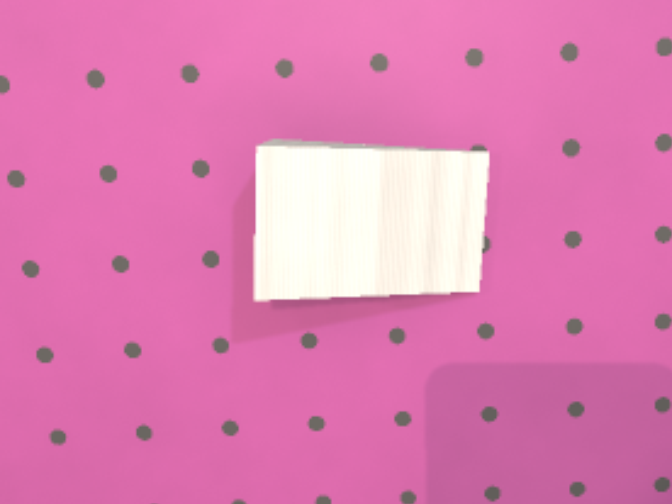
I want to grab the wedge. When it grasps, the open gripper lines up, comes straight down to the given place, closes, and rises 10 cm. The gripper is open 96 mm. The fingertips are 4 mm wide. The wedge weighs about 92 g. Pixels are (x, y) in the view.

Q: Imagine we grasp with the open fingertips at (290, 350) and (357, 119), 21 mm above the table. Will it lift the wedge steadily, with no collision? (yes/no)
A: yes
